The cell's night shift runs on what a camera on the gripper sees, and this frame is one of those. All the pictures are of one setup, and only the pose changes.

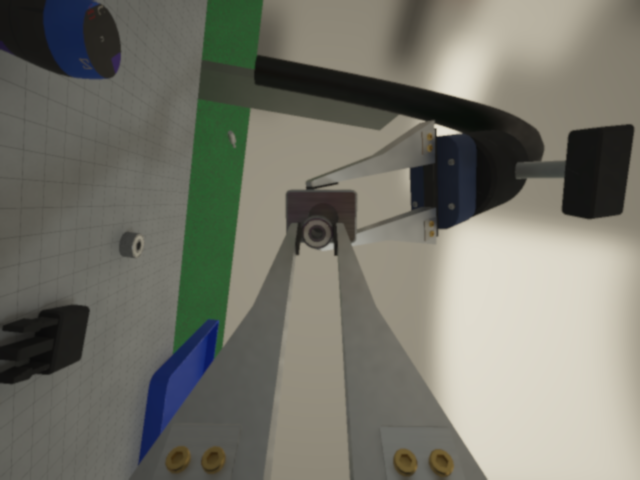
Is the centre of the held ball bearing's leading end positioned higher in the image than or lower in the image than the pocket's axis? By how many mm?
5.8 mm lower
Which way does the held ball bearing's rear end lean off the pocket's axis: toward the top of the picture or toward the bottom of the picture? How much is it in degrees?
2° down
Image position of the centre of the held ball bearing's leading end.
[317, 230]
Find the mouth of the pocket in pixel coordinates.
[323, 218]

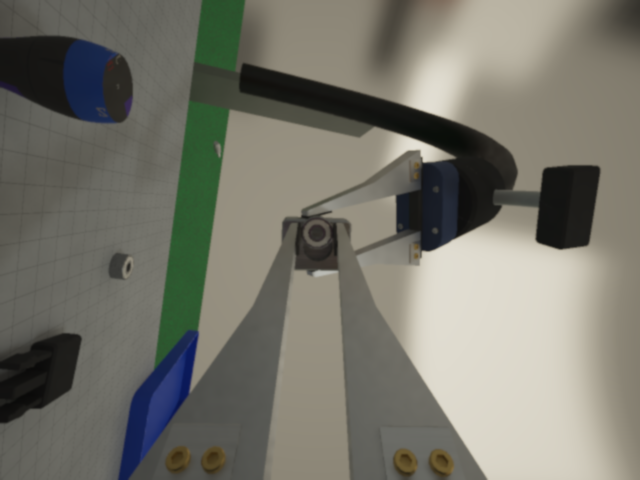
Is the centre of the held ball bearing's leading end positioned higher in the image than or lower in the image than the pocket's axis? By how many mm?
10.8 mm higher
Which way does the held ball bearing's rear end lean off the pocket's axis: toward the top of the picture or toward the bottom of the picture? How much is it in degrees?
0°
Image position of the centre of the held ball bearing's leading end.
[317, 231]
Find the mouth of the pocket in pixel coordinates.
[317, 246]

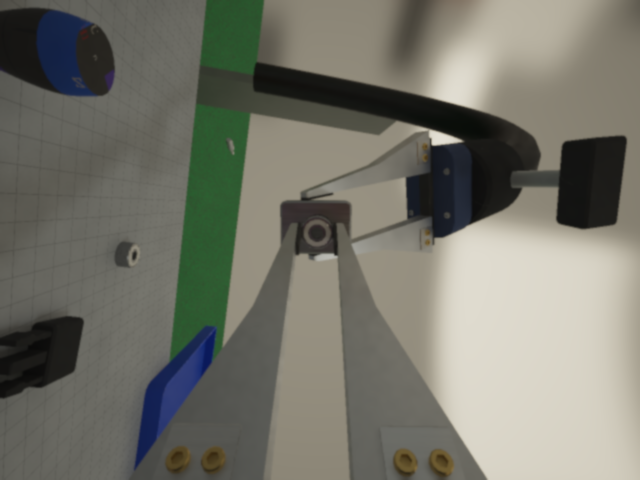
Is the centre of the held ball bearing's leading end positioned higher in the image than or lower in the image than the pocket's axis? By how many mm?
0.0 mm
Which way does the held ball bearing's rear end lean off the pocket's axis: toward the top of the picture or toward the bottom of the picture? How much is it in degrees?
0°
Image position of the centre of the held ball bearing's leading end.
[317, 231]
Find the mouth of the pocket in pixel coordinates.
[317, 229]

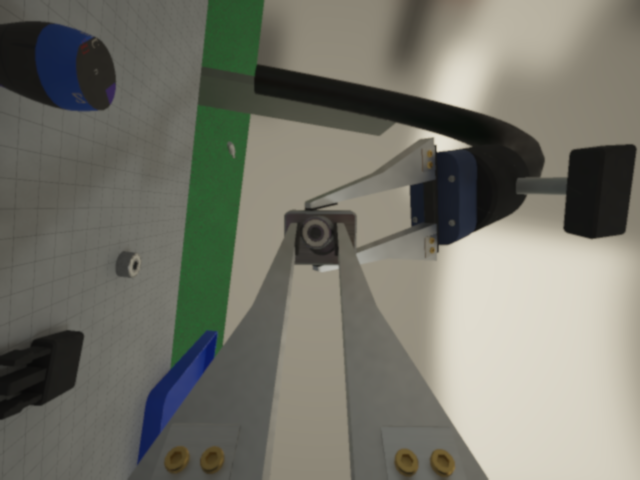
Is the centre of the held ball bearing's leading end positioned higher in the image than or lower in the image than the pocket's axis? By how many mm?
5.6 mm higher
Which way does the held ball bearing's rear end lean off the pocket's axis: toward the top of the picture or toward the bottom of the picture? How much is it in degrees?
0°
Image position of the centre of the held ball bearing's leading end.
[319, 231]
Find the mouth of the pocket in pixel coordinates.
[322, 240]

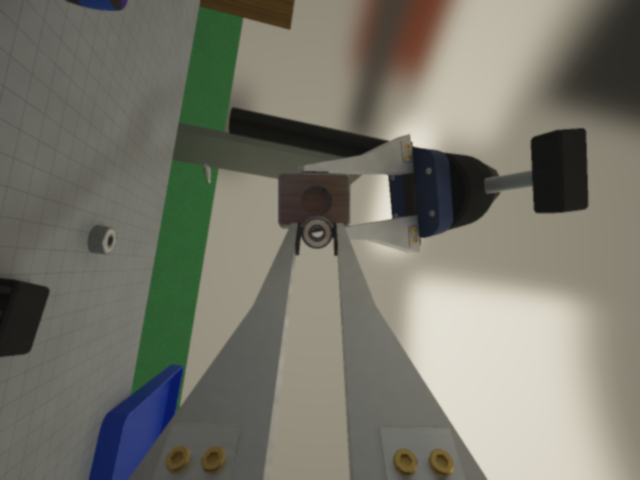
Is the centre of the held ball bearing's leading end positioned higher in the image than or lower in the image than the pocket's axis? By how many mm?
16.8 mm lower
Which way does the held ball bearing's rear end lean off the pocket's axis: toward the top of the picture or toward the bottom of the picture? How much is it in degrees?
10° down
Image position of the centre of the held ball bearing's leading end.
[317, 231]
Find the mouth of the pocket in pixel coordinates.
[316, 200]

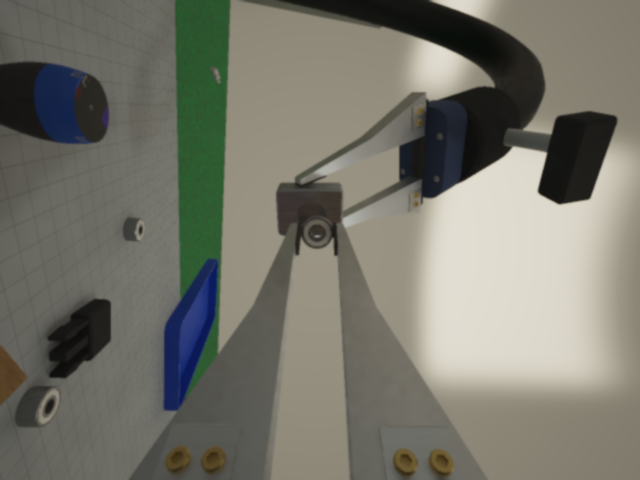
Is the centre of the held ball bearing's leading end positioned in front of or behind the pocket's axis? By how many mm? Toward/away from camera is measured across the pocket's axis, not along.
0.2 mm in front
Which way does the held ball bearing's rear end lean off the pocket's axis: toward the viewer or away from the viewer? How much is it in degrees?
16° toward
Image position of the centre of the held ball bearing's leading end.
[317, 231]
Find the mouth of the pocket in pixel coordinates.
[311, 214]

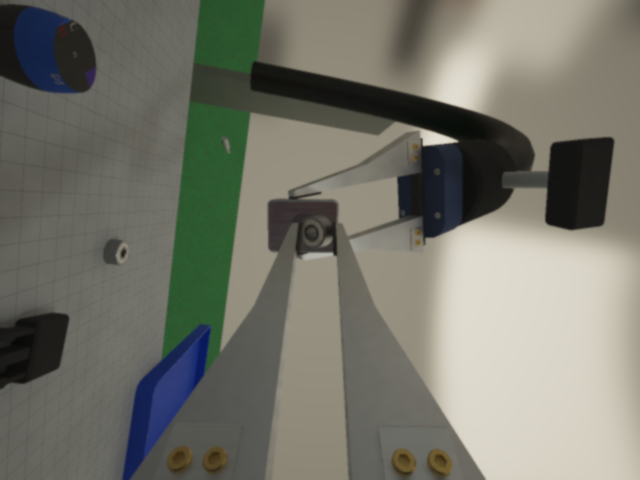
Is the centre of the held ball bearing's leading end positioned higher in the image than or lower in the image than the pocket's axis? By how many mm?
0.6 mm lower
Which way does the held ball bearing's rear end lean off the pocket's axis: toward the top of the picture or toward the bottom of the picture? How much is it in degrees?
0°
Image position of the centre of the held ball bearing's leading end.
[320, 231]
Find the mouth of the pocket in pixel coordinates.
[304, 227]

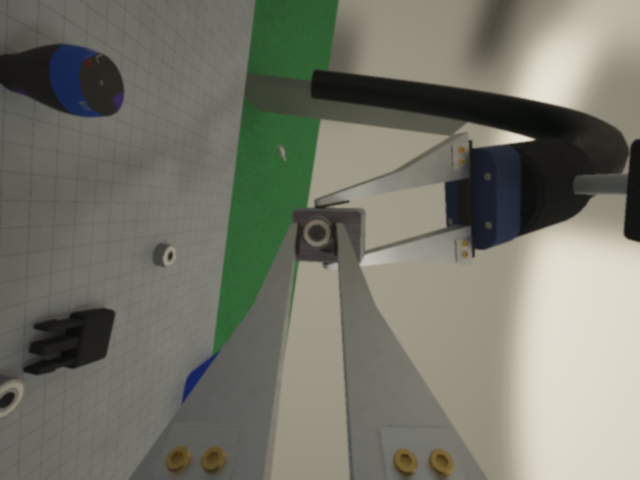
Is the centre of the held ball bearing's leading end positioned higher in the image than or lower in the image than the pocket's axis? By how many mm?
4.2 mm higher
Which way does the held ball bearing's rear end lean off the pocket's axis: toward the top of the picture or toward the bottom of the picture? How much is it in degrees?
1° down
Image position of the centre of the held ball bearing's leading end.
[317, 231]
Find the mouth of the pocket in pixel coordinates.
[328, 237]
